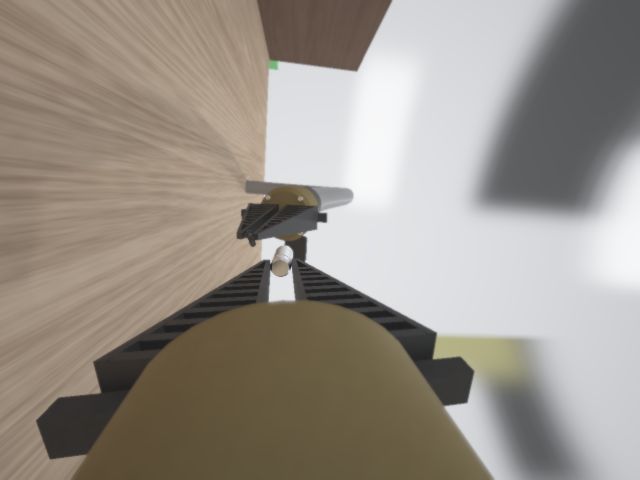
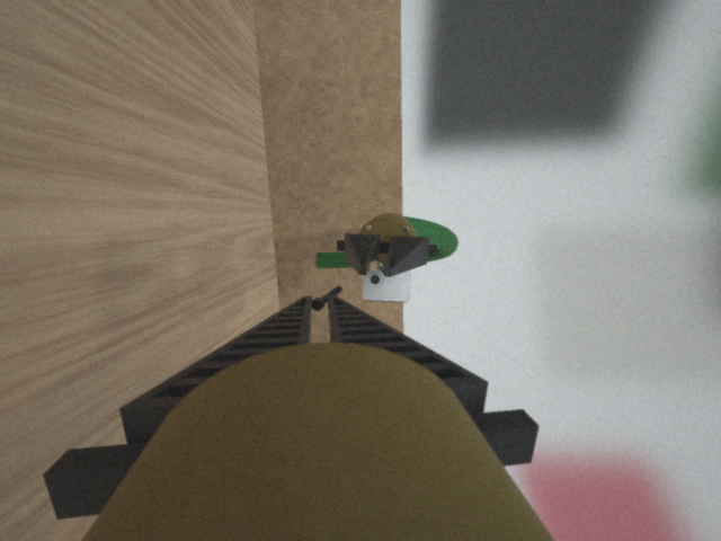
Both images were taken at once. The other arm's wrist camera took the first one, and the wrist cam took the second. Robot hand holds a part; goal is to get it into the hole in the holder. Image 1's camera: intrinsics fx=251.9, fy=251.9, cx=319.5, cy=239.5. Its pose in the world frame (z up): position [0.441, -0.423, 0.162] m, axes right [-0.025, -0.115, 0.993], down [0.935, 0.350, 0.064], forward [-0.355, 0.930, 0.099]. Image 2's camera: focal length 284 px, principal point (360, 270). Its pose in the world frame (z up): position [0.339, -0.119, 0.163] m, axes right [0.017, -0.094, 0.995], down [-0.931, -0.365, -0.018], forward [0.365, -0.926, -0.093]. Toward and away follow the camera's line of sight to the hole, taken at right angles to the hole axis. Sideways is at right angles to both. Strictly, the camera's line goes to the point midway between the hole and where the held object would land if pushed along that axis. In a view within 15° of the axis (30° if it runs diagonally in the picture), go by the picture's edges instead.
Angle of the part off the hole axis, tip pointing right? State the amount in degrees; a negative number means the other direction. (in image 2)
17

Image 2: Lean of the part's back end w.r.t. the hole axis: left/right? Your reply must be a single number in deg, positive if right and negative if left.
-17

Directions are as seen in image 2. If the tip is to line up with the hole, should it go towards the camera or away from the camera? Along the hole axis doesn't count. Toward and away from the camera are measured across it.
towards

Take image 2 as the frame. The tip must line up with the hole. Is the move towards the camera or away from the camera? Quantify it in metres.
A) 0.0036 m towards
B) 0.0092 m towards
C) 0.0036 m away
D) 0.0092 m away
B

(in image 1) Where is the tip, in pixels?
(253, 244)

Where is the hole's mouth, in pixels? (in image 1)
(284, 253)

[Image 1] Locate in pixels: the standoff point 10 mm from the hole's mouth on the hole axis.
(285, 249)

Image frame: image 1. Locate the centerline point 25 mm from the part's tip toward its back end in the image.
(249, 234)

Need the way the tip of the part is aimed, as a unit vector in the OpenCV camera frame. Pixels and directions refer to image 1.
[0.34, 0.26, -0.90]

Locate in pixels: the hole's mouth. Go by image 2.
(375, 279)

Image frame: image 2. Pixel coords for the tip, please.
(339, 289)

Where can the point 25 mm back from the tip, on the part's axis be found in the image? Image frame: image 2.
(317, 304)

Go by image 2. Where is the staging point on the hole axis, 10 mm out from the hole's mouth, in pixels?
(374, 285)

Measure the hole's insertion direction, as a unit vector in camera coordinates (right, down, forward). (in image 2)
[0.06, -0.25, 0.97]

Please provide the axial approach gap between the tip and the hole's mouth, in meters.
0.0030 m

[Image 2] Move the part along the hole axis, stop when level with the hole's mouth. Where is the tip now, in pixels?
(340, 287)

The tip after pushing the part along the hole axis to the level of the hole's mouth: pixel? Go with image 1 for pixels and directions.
(252, 245)

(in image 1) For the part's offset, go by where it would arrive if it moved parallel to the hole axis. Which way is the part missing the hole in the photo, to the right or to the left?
It's missing it to the left.
